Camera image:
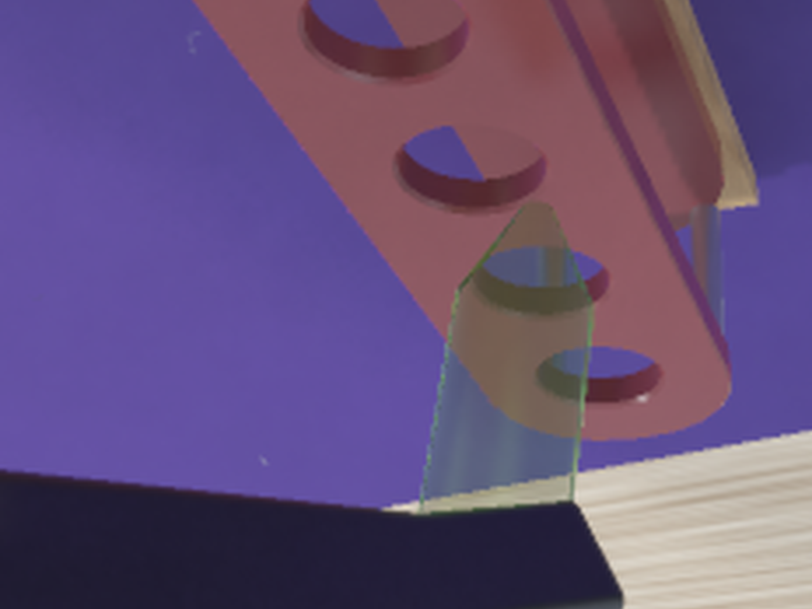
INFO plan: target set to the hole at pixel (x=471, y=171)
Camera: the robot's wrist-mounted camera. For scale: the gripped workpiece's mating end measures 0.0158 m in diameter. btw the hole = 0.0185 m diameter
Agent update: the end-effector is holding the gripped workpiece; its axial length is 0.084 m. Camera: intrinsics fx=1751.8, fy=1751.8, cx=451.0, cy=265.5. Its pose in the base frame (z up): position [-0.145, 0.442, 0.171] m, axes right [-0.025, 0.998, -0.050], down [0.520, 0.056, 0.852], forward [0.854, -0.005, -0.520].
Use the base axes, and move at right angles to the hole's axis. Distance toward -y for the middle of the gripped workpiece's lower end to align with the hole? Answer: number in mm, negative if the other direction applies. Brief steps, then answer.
Move to the right ≈ -8.2 mm, along [-0.03, 1.00, 0.00]
Move away from the viewer ≈ 7.0 mm, along [1.00, 0.03, 0.00]
y: -8.2 × 1.0 + 7.0 × 0.03 = -8.0 mm
=> 8.0

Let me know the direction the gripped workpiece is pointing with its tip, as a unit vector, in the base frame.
[0.12, 0.09, -0.99]

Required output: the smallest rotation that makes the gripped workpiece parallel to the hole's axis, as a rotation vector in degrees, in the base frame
[-5, 7, 0]

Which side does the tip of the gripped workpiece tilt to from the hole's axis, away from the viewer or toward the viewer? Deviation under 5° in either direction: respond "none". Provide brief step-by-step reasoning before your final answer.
Tip at (537, 211)
30 mm back along its center line: (507, 424)
If it were straight, that would be at (531, 442)
The difference has a component of 14.7 px toward the viewer
At about 4.09 px/mm, that's 14.7 / 4.09 = 3.6 mm
Its rear end leans asin(3.6 / 30) = 7° that way, so its tip points away from the viewer
=> Away

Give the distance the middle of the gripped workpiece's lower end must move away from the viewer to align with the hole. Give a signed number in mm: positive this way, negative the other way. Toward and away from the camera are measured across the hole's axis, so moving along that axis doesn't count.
7.0

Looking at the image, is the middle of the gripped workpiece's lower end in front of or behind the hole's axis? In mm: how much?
In front, 7.0 mm

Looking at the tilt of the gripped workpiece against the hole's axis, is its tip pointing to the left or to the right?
Right

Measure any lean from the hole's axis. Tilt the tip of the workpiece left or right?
Left

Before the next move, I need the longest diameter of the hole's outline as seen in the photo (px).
149 px

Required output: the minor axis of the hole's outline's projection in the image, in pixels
84 px

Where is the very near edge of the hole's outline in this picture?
(472, 127)

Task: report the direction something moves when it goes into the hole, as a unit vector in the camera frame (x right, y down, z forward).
[0.05, -0.85, 0.52]

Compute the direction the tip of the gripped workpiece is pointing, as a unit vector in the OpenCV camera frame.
[0.14, -0.78, 0.61]

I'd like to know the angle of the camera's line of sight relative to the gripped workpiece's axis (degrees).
50°

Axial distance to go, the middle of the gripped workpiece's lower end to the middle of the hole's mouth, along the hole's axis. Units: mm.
10.2 mm

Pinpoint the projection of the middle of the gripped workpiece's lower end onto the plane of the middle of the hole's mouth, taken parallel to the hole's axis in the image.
(539, 140)
